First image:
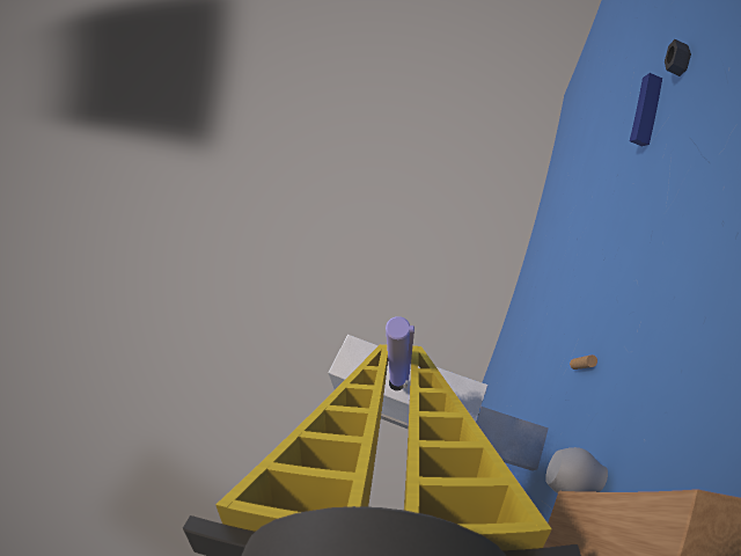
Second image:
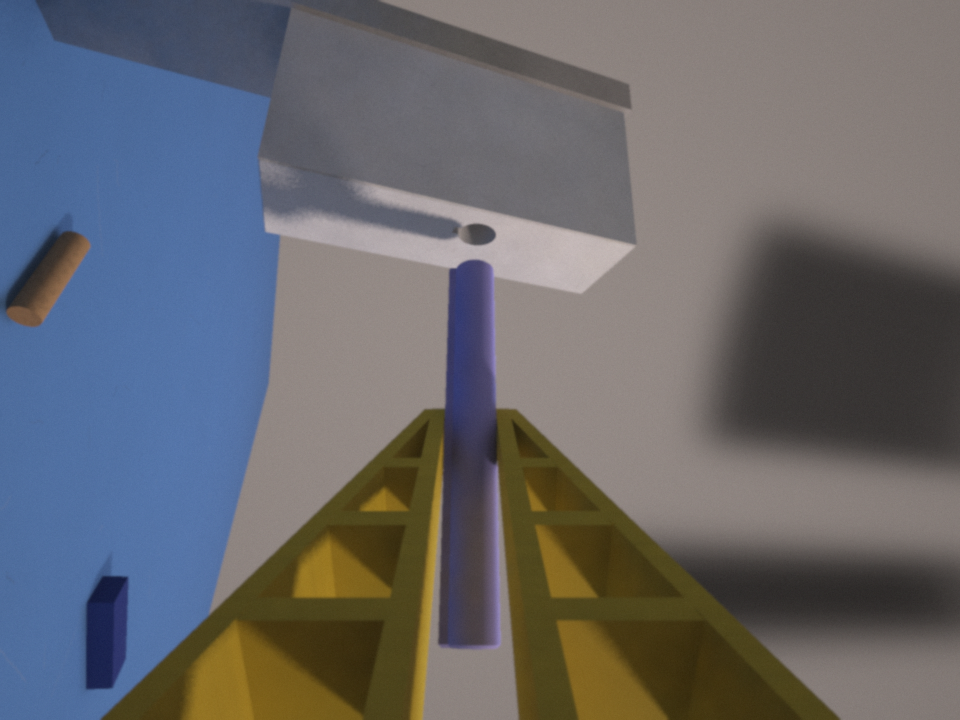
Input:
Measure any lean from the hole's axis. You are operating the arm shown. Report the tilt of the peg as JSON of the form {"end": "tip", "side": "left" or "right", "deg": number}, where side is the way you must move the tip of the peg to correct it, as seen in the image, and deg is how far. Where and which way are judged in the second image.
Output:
{"end": "tip", "side": "right", "deg": 2}
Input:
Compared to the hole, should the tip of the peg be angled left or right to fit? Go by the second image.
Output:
Right.
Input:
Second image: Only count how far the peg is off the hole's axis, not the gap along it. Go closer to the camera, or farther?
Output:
Farther.
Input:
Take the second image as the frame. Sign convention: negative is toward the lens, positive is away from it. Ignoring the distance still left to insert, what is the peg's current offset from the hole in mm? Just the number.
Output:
-1
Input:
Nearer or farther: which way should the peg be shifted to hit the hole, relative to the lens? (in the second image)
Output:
Farther
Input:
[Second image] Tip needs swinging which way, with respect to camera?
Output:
Toward the camera.
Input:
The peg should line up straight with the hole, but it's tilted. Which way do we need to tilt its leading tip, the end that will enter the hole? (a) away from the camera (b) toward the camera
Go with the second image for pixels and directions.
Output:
b
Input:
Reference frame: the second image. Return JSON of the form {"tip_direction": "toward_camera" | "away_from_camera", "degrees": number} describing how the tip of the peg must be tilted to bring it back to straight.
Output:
{"tip_direction": "toward_camera", "degrees": 6}
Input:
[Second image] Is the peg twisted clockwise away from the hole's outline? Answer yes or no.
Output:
No
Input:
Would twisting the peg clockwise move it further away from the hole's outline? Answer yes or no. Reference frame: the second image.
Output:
No
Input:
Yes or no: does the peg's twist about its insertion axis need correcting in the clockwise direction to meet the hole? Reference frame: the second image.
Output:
Yes
